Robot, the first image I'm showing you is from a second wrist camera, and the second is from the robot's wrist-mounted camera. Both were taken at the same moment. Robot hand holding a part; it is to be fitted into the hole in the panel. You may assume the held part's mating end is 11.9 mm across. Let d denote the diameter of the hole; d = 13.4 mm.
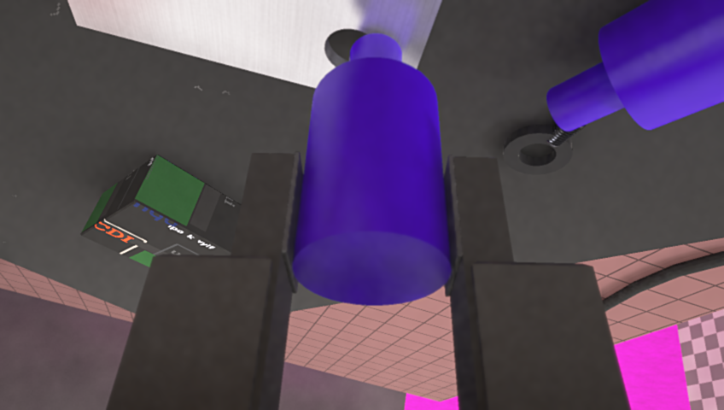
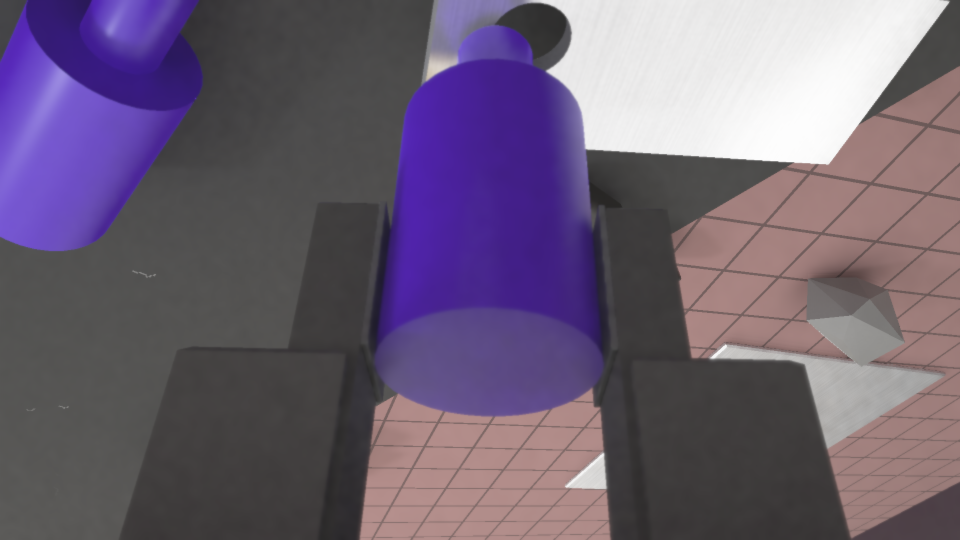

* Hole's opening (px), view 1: [352, 52]
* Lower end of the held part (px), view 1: [375, 54]
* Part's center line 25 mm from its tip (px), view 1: [374, 134]
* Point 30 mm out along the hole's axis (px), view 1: [324, 152]
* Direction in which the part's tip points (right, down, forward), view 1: [0.03, -0.81, 0.58]
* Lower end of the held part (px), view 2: [495, 55]
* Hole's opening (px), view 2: [530, 40]
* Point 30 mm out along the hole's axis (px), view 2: [567, 170]
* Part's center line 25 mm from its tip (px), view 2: [492, 170]
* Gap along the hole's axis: 1.3 mm
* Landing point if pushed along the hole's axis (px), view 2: [494, 51]
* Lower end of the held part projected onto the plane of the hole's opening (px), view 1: [376, 50]
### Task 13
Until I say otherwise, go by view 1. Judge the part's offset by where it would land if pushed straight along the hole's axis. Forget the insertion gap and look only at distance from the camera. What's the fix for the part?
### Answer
Move it away from the camera.
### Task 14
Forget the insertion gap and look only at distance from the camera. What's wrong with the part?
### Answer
Too close to the camera.
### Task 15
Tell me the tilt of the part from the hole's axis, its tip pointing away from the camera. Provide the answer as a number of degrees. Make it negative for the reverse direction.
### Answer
5
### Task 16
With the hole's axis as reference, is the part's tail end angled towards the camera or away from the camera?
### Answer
Towards
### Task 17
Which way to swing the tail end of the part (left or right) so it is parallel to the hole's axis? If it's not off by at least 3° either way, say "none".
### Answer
Left
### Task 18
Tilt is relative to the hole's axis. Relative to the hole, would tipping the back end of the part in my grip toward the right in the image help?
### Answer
No
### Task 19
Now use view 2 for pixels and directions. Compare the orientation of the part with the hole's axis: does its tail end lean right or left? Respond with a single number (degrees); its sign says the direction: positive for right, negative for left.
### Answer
-9
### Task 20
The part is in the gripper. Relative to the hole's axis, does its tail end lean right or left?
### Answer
Left
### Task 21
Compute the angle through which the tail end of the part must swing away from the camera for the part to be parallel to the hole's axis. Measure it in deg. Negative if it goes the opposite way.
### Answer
-1
